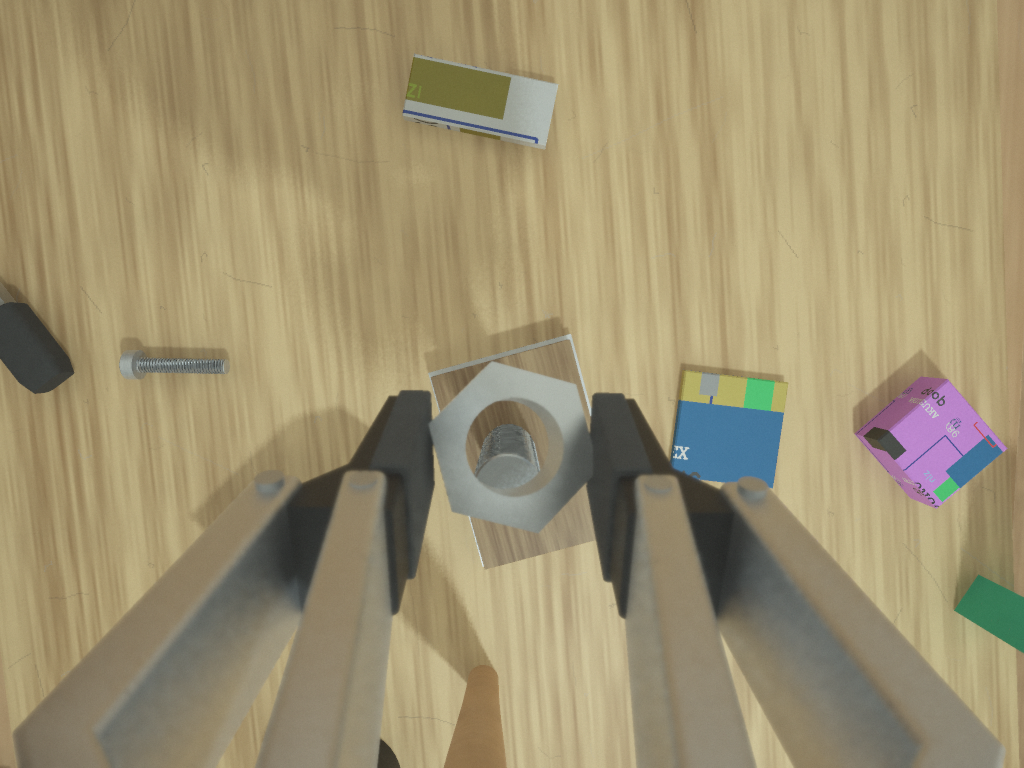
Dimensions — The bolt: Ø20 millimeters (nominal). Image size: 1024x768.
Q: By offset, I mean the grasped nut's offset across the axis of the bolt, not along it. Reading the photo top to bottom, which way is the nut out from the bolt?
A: Toward the top
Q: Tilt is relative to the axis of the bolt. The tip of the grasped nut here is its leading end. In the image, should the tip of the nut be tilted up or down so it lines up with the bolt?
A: up
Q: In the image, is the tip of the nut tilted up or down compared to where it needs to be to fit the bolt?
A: down
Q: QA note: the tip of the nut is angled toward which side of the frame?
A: Left
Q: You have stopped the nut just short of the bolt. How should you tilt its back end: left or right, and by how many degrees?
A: Left, 8°
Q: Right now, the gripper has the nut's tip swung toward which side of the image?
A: Left
